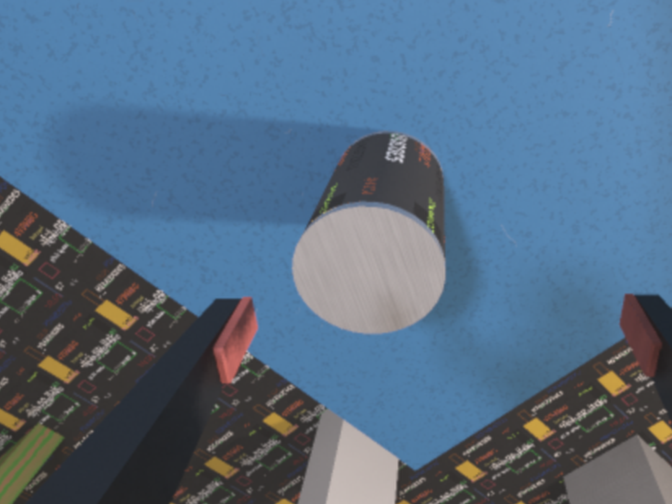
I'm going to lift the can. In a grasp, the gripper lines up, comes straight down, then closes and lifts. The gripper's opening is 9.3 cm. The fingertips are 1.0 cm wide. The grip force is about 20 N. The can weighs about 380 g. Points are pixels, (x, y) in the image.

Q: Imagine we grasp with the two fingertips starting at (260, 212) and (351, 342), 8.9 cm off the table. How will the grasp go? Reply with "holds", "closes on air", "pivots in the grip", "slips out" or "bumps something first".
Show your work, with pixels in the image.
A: Way in: clear.
The fingers overlap it by 2.1 cm from their tips.
They meet a corner or a slope.
That's too steep for friction to hold.
Answer: slips out
